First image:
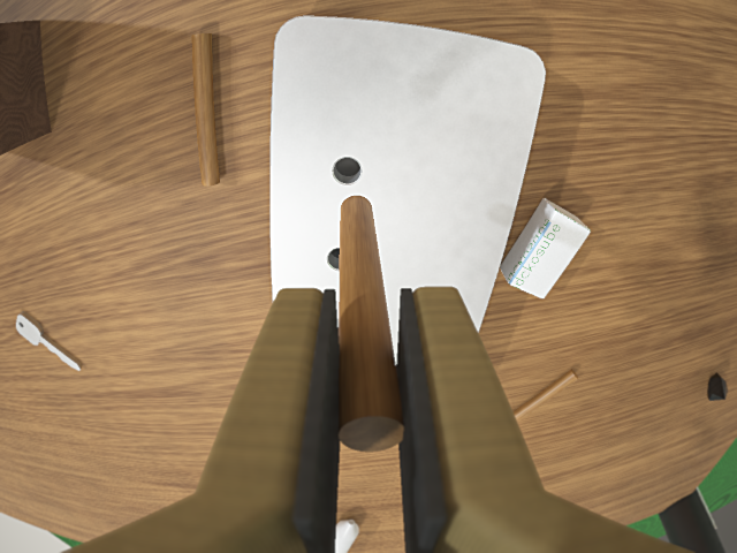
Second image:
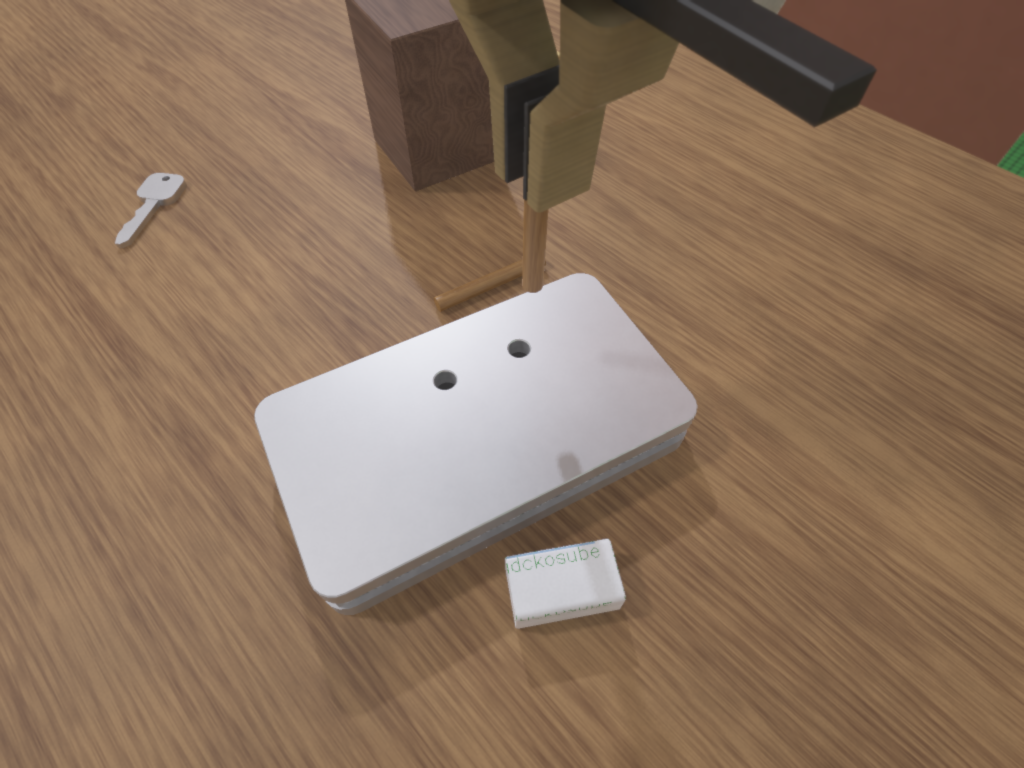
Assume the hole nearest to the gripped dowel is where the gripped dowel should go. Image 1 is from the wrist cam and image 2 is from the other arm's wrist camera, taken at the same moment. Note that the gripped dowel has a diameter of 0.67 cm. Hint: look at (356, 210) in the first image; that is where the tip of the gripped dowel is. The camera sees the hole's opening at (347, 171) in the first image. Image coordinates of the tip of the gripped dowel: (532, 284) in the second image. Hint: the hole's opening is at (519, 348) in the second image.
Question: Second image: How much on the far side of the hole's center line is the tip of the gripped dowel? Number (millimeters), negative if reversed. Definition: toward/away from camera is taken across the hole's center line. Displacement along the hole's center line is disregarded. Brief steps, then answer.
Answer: The second image: tip at (532, 284), hole at (519, 348)
The first image: tip at (356, 210), hole at (347, 171)
Let g be the gap along the axis, d the offset away from the second image's camera, and s the offset to the right in the second image
s ≈ 3.9 mm
In the second image it looks 20.0 mm out along the axis: 0.6 g + 0.8 d - 0.01 s = 20.0
In the first image it looks 3.0 mm across the axis (right is positive): -0.9 d + 0.44 s = 3.0
Solving: g = 35.3 mm, d = -1.4 mm
Answer: -1.4
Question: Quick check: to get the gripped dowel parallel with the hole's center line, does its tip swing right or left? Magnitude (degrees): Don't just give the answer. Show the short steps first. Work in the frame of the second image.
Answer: Tip at (532, 284)
20 mm back along its center line: (534, 239)
If it were straight, that would be at (534, 236)
The difference has a component of 0.1 px right
At about 3.49 px/mm, that's 0.1 / 3.49 = 0.0 mm
Its tail end leans asin(0.0 / 20) = 0° that way
Answer: 0°
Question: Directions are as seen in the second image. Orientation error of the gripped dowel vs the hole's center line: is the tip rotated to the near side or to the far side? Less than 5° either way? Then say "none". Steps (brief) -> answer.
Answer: If it were straight, the gripped dowel would be seen about 43° from end-on
It's seen about 40° from end-on
Its tail end leans 43 - 40 = 3° to the near side, so its tip points to the far side
Answer: none
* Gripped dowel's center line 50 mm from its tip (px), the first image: (370, 413)
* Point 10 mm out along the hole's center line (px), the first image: (345, 182)
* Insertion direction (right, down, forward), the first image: [-0.01, -0.53, 0.85]
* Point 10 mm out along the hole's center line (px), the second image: (519, 331)
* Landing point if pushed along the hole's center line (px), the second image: (529, 351)
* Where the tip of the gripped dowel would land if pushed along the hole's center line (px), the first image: (359, 163)
